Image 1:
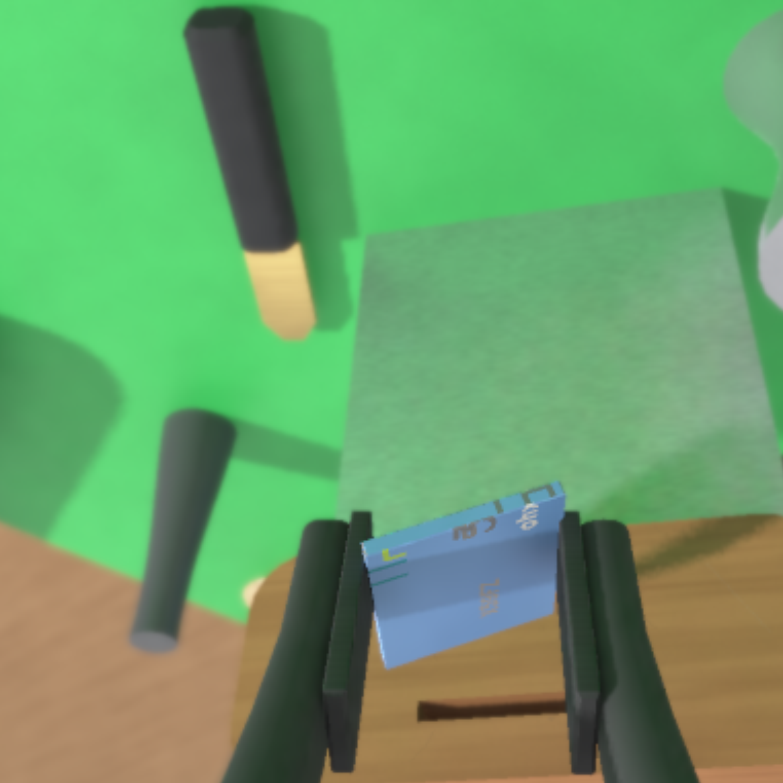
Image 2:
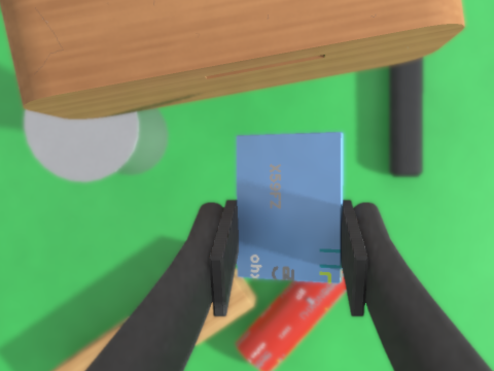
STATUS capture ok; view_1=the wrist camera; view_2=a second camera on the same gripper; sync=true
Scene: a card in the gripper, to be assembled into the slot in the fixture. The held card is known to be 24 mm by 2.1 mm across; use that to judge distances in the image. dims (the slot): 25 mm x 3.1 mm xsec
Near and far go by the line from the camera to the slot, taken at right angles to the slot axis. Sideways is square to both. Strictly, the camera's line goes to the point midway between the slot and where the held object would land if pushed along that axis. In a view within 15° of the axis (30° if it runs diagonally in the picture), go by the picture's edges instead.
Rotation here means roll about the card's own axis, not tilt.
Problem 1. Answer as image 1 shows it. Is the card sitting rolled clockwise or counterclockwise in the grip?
counterclockwise
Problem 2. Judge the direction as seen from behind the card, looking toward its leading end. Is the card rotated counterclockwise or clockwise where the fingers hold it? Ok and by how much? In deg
20° counterclockwise
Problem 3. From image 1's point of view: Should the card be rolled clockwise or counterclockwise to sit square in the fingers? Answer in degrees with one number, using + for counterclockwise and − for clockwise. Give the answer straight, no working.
-20
